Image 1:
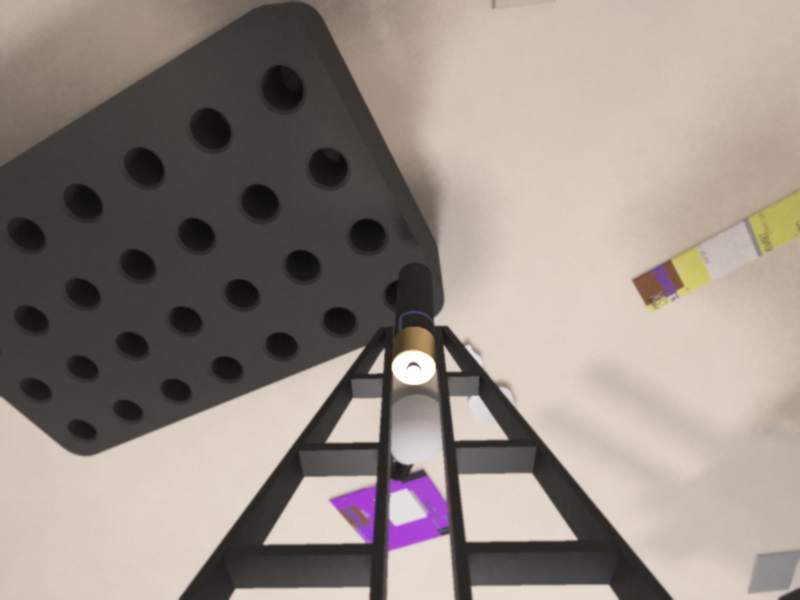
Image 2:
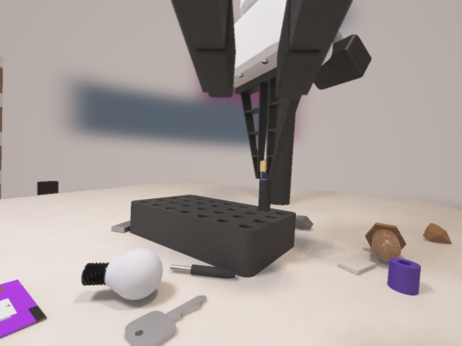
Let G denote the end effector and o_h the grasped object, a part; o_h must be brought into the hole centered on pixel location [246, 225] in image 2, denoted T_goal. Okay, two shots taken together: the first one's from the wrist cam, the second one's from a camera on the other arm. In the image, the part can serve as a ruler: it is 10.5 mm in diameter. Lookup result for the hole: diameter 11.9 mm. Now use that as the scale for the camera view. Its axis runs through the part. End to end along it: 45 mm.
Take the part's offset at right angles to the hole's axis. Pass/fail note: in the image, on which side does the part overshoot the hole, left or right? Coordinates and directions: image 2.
Right
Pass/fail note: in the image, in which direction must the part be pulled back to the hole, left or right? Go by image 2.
Left
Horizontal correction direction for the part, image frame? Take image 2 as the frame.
left
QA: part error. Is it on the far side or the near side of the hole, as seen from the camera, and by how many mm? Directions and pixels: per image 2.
Far side, 5 mm
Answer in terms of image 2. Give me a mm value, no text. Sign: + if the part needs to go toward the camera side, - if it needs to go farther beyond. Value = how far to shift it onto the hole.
5
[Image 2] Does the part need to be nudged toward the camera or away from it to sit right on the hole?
Toward it
